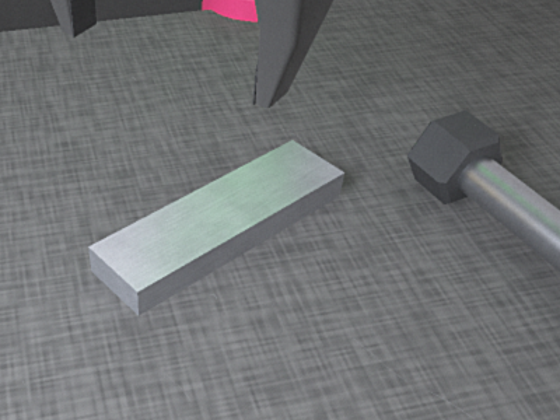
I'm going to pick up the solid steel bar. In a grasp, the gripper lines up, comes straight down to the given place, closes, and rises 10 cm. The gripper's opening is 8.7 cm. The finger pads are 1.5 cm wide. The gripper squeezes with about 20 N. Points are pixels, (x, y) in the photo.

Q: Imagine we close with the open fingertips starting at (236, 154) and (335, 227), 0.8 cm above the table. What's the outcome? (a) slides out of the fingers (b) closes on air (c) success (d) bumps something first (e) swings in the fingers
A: e
